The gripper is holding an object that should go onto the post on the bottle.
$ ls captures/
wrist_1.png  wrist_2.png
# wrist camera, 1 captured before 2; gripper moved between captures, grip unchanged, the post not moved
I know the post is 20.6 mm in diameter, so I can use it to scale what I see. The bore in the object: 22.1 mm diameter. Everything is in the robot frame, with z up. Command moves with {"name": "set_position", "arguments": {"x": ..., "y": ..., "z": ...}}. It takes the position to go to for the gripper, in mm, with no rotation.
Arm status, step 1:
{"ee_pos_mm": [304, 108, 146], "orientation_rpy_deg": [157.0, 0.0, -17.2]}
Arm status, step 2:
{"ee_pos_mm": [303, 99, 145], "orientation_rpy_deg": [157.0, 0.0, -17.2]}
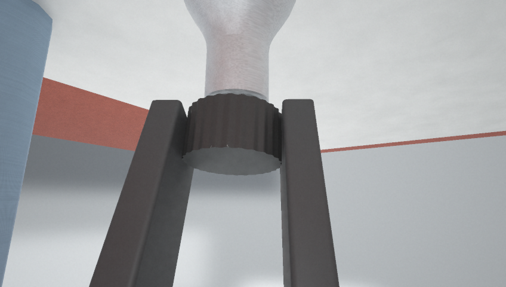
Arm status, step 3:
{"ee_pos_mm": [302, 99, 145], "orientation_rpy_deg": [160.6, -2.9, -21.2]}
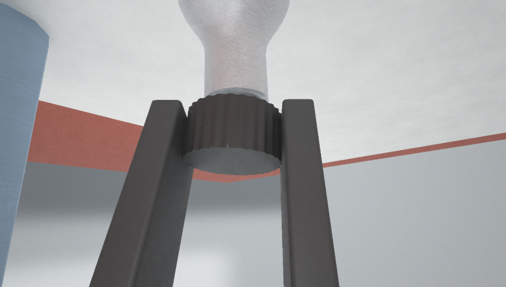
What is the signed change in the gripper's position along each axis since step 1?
[-2, -9, -1]
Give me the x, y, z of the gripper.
[302, 99, 145]
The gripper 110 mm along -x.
{"name": "set_position", "arguments": {"x": 192, "y": 99, "z": 145}}
